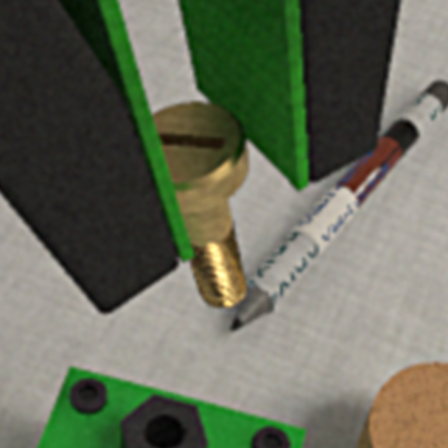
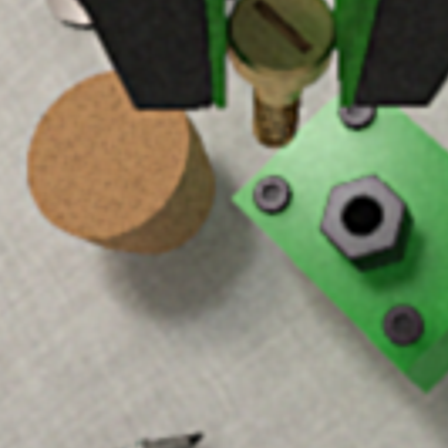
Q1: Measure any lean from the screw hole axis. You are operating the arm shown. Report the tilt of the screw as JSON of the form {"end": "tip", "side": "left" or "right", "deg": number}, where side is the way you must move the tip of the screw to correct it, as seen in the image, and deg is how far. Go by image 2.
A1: {"end": "tip", "side": "right", "deg": 17}

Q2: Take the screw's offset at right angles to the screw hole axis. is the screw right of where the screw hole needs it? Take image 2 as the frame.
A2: no

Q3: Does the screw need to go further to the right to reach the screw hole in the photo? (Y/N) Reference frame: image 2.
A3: Y

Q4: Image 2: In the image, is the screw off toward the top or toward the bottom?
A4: Top

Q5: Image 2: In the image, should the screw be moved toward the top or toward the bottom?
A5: Bottom

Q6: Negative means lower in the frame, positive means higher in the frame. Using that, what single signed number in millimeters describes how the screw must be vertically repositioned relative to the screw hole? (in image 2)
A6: -1.8 mm
